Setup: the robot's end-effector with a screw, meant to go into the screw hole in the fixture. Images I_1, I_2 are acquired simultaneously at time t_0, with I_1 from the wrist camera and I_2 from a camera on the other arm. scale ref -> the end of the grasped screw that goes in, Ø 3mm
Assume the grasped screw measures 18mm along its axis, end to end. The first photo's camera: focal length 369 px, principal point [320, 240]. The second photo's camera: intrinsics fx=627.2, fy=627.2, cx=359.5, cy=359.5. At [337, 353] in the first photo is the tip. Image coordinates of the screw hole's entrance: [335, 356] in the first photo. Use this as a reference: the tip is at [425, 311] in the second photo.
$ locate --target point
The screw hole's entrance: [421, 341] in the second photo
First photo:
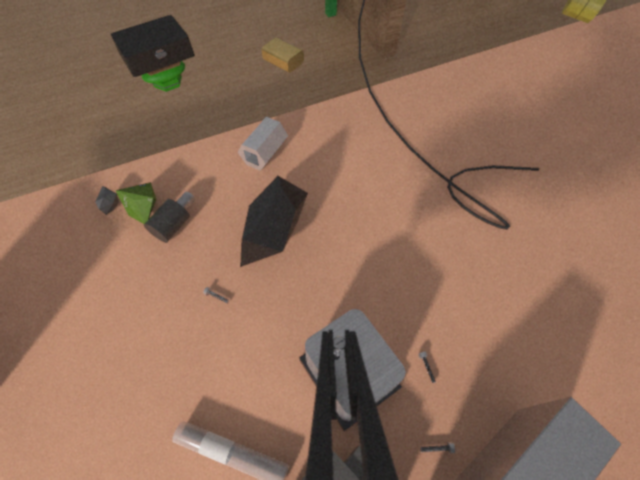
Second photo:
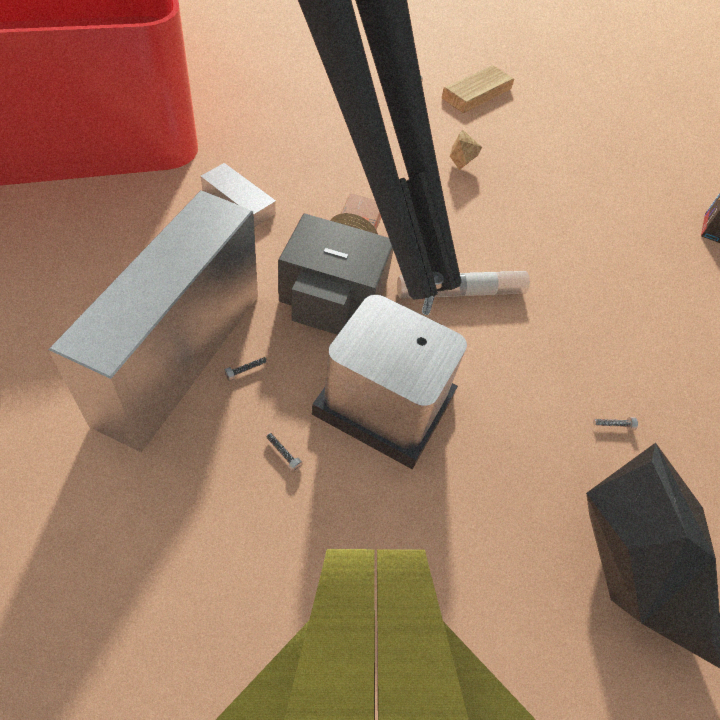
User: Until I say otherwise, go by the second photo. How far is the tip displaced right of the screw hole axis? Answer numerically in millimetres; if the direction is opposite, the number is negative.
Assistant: -2

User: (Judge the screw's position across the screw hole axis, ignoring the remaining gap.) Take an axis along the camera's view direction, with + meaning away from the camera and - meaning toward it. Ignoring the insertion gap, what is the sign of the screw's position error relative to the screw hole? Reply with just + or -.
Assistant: +

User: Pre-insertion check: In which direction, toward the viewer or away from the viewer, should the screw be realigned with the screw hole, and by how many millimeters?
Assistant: Toward the viewer, 1 mm
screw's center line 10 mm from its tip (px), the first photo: [338, 347]
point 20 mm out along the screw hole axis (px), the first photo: [337, 345]
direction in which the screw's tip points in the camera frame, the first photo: [0.00, 0.51, 0.86]
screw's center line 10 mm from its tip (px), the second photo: [431, 293]
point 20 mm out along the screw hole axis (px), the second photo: [431, 307]
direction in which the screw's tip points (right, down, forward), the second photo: [-0.10, 0.57, 0.82]
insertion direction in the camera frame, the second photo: [-0.10, 0.57, 0.82]
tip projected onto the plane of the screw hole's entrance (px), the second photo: [418, 337]
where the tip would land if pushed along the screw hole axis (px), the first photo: [336, 360]

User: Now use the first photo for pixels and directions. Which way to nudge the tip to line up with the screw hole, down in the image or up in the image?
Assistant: up

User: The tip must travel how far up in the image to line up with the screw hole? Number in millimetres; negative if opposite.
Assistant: +2
